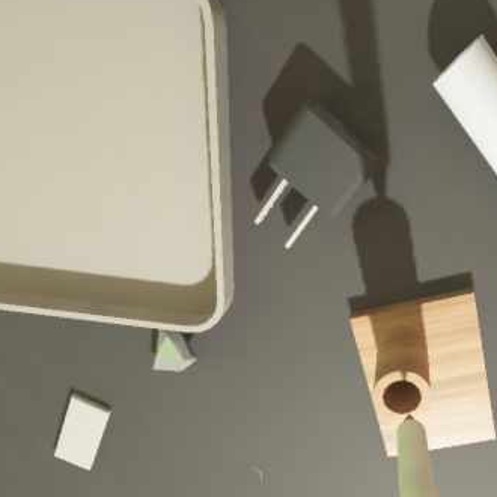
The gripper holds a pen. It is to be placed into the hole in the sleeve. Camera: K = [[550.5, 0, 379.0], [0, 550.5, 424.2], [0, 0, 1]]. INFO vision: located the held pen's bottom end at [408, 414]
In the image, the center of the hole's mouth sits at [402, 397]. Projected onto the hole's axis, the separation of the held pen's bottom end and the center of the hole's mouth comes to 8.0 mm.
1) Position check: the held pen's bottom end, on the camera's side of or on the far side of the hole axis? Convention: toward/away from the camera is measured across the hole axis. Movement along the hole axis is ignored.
Far side
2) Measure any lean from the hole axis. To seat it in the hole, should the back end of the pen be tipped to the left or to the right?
left
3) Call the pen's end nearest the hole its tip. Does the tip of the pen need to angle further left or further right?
Further right
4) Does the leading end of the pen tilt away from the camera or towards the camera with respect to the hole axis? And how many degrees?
6 degrees away
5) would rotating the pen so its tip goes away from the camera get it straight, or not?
no
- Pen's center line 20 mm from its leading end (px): [412, 443]
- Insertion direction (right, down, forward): [0.04, -0.54, 0.84]
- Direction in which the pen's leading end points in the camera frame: [0.00, -0.44, 0.90]
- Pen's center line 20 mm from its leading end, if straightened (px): [409, 449]
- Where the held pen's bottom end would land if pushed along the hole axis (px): [408, 402]
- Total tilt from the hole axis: 7 degrees
